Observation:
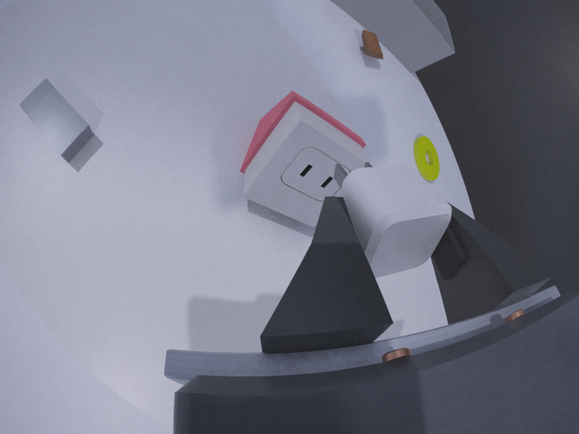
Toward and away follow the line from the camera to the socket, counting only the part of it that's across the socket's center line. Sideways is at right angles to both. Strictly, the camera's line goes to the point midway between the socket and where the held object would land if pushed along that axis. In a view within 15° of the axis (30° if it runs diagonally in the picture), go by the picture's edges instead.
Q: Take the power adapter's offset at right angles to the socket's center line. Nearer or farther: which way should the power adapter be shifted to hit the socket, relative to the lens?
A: Farther
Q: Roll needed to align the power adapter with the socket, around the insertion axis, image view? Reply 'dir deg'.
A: cw 32
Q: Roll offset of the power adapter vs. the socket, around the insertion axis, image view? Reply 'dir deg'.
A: ccw 32
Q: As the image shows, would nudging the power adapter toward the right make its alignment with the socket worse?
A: Yes
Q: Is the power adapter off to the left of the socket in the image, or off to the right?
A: It's off to the right.
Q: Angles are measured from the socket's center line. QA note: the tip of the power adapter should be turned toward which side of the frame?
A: Right
